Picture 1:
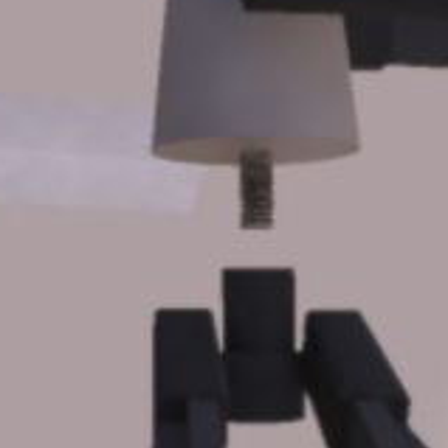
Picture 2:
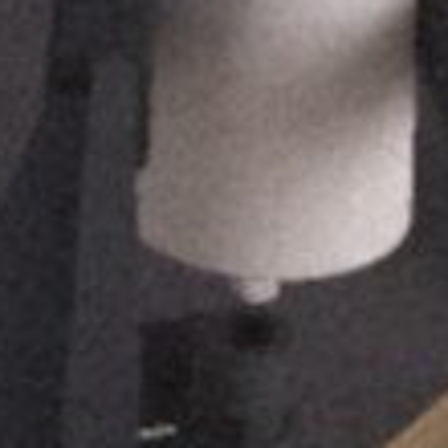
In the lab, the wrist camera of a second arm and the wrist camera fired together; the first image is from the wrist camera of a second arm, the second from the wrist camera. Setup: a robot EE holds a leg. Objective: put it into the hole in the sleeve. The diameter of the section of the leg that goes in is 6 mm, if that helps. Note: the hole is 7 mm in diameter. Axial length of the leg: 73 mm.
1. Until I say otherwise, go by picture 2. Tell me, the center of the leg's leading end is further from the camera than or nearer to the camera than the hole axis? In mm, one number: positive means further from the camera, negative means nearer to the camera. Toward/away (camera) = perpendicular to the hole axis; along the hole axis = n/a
0
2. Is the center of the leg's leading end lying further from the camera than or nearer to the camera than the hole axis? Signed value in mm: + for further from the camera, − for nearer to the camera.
0
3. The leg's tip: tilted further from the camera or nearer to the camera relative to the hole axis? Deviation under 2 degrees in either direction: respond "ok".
ok
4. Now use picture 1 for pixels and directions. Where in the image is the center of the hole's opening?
[258, 268]
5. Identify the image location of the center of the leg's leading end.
[257, 228]
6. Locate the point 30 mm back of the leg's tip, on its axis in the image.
[253, 45]
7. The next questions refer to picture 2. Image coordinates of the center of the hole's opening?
[244, 332]
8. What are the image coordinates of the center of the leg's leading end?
[252, 288]
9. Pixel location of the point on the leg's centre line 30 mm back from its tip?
[276, 60]
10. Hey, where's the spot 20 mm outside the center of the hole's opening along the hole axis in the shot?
[258, 189]
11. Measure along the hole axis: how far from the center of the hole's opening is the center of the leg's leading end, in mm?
6 mm
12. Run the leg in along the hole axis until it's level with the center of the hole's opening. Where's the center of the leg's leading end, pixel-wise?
[248, 332]
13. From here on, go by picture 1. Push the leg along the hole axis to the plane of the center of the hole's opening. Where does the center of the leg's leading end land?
[257, 268]
